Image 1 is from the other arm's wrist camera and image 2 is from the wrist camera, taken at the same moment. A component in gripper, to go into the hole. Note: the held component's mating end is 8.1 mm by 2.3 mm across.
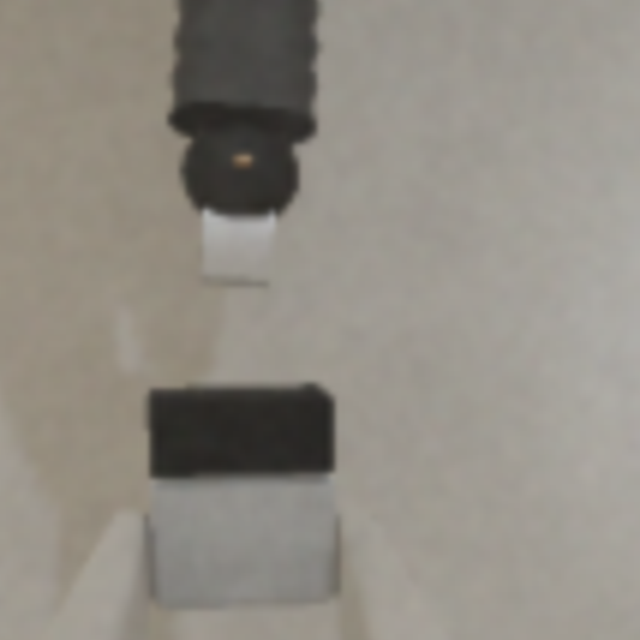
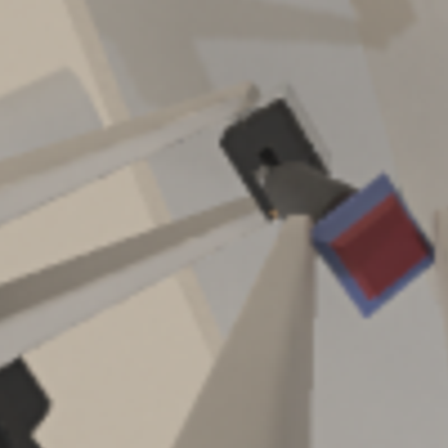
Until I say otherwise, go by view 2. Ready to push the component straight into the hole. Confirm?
Not yet. Swing the component's tail end 20.0° left and 14.2° away from the camera, pivoting on its tip. Twist it 2.5° clockwise, as seen from its tail end. Then push it straight in.

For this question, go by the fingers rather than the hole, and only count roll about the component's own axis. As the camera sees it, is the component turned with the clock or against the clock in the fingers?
against

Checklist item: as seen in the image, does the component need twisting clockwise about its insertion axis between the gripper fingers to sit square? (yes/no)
Yes

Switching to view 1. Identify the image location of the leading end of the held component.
(235, 282)

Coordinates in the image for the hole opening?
(238, 391)

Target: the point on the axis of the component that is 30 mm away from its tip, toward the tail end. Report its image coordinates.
(245, 59)

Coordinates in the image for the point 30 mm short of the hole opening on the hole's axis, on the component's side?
(232, 129)

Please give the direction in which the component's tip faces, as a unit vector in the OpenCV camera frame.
[-0.03, 0.94, -0.33]

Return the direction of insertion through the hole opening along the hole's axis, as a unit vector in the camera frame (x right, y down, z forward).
[0.02, 1.00, 0.09]

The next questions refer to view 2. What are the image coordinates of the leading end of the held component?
(269, 186)

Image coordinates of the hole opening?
(273, 166)

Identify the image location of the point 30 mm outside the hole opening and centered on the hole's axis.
(260, 218)

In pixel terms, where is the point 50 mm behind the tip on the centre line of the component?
(370, 243)

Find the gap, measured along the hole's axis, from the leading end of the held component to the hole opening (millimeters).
12.5 mm

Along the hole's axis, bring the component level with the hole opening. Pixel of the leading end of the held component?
(274, 166)

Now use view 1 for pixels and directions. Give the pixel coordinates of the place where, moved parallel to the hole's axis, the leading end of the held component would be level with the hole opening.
(237, 391)

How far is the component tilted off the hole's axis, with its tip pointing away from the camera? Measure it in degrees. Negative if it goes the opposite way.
-24.2

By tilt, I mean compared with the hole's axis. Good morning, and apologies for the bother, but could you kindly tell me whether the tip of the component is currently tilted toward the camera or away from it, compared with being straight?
Toward
